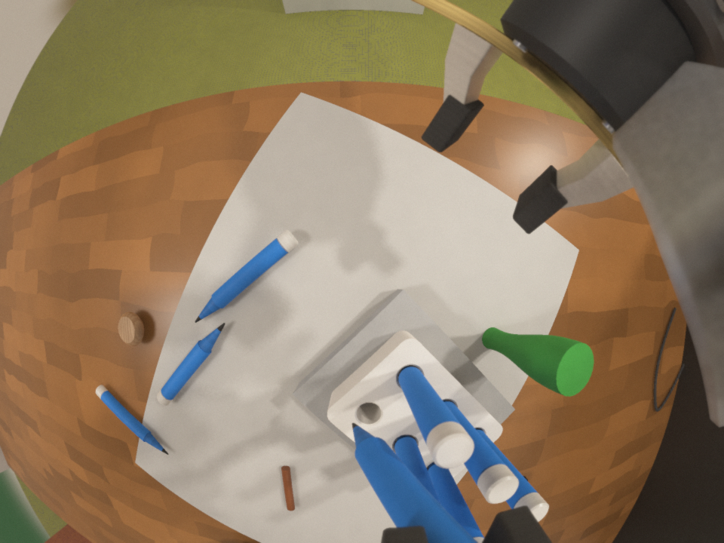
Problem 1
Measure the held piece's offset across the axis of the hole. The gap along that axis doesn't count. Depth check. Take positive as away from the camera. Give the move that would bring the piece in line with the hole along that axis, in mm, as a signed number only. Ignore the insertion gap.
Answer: +8.1

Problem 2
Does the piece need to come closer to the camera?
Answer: No.

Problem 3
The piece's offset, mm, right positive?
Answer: -8.9 mm

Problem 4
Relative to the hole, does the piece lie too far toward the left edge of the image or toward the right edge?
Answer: It lies too far toward the left edge.

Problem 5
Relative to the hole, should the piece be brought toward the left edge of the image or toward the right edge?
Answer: It should be brought toward the right edge.

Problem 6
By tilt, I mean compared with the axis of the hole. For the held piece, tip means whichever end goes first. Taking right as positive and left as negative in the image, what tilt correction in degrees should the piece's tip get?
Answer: 16°

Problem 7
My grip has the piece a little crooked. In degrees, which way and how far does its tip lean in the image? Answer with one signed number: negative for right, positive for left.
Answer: 16°

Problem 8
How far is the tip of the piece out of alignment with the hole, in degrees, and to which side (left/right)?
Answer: 16 degrees, left

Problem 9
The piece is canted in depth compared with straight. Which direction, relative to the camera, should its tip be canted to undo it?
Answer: Toward the camera

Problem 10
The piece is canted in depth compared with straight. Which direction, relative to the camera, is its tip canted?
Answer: Away from the camera
